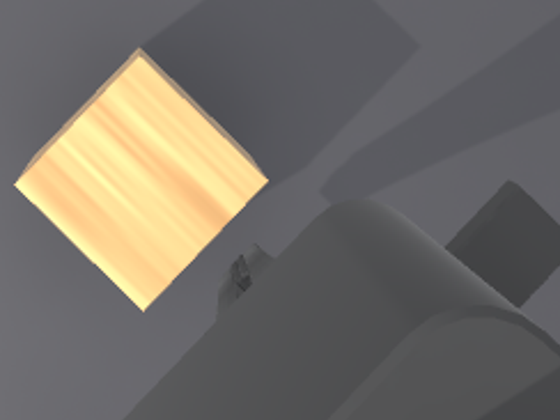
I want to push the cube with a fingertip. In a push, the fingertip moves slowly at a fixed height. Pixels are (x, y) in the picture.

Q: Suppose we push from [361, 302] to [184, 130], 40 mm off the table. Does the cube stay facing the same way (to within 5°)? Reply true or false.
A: false
